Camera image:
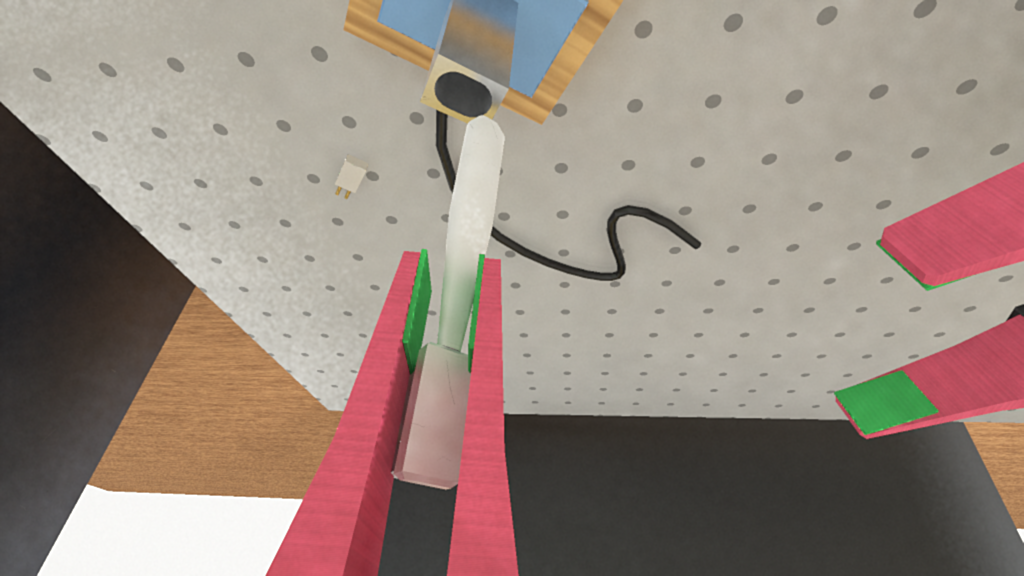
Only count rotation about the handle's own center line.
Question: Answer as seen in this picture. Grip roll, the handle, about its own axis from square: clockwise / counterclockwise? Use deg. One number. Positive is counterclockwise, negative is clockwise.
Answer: -30
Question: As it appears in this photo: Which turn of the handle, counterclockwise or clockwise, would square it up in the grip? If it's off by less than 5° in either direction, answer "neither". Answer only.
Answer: Counterclockwise
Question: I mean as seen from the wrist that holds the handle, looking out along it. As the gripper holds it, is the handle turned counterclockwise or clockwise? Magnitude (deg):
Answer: Clockwise, 30°
